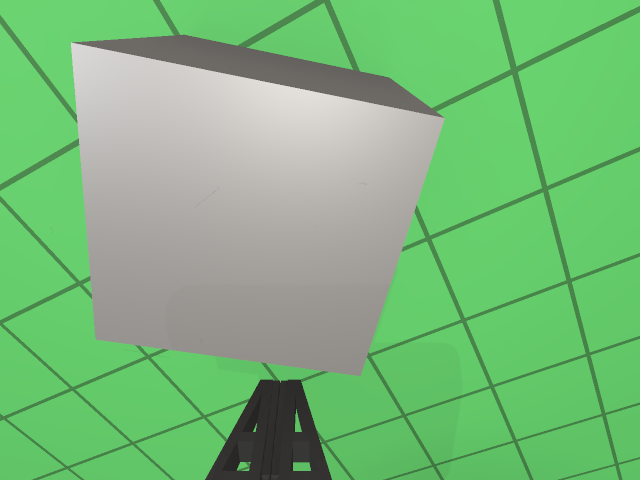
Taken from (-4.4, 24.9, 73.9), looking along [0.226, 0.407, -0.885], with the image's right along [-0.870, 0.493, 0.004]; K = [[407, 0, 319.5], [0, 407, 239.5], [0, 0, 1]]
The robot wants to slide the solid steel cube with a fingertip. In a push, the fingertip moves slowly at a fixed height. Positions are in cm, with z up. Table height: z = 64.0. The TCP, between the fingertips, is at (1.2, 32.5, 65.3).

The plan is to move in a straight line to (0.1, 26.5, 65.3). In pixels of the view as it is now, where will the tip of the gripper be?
(179, 204)

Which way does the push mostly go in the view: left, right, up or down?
up

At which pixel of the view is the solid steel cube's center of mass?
(264, 189)

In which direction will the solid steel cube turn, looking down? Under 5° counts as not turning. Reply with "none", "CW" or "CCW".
CW
